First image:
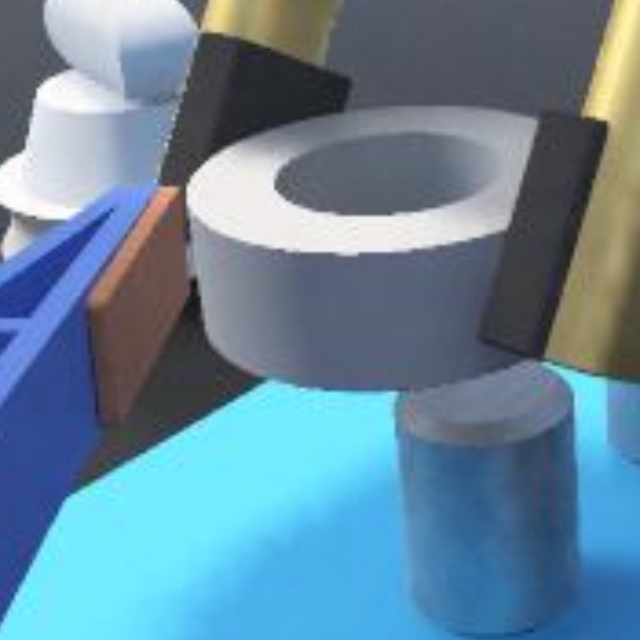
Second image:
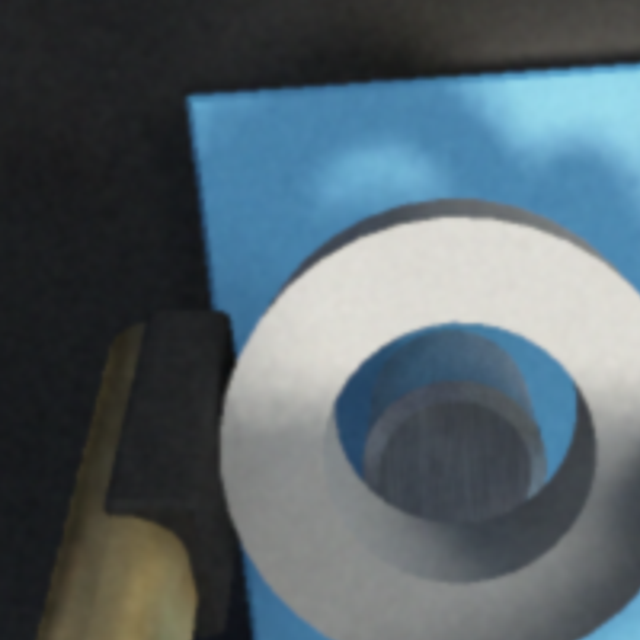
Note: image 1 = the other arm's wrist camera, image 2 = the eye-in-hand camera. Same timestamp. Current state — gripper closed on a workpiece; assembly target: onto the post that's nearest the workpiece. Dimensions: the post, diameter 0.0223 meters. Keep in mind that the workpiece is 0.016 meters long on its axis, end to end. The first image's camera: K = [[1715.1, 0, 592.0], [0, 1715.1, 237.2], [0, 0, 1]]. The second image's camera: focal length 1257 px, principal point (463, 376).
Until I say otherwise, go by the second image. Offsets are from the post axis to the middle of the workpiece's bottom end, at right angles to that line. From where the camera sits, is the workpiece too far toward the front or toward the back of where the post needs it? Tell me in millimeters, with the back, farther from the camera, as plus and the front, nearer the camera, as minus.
-13.0 mm
